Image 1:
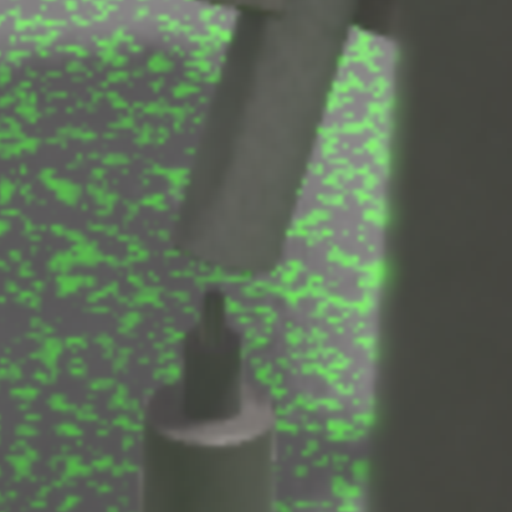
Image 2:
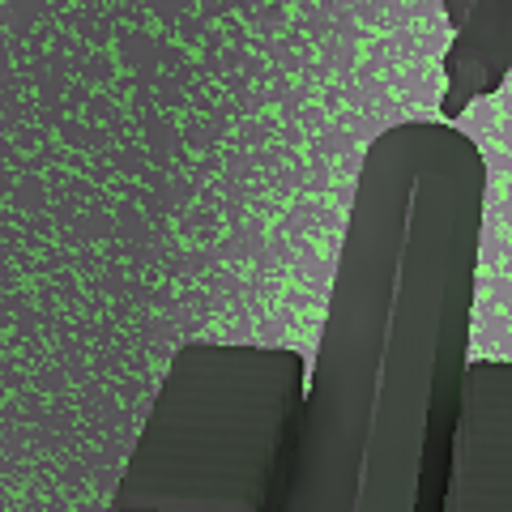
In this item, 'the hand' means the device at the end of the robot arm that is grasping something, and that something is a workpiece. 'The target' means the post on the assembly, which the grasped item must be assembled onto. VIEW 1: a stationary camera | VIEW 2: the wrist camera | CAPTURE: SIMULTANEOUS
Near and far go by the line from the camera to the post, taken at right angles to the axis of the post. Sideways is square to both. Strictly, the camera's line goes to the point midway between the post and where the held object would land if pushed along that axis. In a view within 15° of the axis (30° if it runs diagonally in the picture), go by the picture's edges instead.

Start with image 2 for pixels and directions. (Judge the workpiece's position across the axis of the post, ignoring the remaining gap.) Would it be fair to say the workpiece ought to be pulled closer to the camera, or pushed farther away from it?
pulled
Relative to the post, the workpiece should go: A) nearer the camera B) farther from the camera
A
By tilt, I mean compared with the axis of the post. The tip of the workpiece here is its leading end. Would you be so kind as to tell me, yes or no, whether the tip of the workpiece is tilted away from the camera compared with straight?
Yes
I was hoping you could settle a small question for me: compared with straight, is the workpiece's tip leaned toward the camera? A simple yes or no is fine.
No
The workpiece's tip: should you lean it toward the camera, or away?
toward
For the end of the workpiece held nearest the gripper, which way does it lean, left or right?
right
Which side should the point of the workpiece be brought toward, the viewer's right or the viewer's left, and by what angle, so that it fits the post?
The viewer's right, 14°
